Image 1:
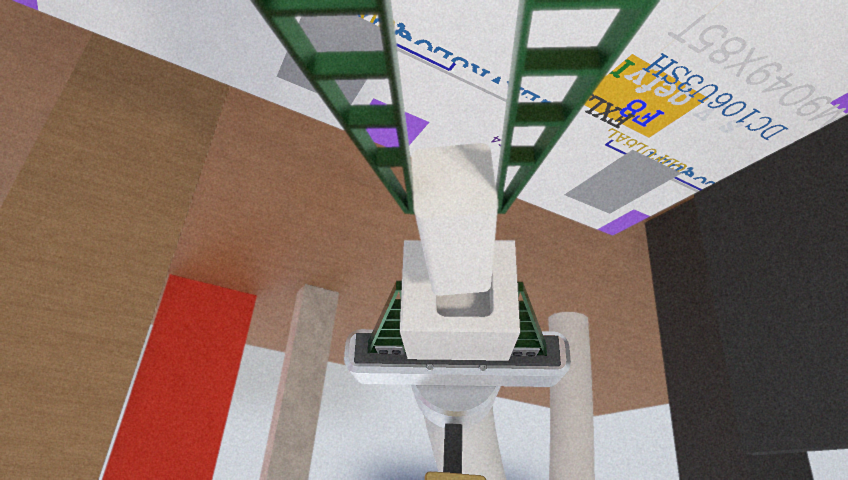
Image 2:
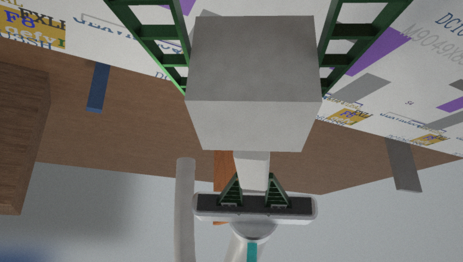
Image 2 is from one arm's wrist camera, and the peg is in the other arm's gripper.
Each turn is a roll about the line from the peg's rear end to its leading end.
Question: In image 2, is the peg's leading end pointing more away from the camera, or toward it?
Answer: Toward

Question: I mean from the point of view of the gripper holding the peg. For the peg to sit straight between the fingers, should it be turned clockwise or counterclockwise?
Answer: Clockwise
